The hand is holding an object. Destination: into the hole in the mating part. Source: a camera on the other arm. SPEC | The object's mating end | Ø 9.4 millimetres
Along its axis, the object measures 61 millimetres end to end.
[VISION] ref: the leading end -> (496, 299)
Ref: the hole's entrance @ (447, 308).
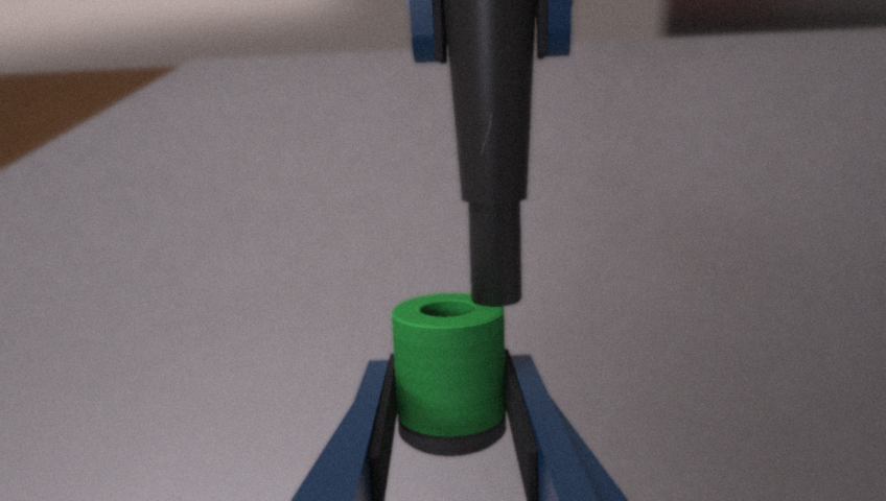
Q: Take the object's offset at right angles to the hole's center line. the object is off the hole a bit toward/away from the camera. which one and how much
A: away, 4 mm
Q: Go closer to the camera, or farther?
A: Closer.
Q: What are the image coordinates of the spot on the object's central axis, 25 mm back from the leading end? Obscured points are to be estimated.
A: (493, 163)
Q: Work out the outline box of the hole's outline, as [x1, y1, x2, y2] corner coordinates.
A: [420, 300, 475, 316]
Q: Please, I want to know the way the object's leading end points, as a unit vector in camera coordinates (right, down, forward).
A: [0.04, 0.98, 0.21]
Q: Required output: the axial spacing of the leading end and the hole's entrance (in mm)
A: 0 mm
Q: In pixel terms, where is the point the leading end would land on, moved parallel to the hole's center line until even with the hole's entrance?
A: (496, 300)
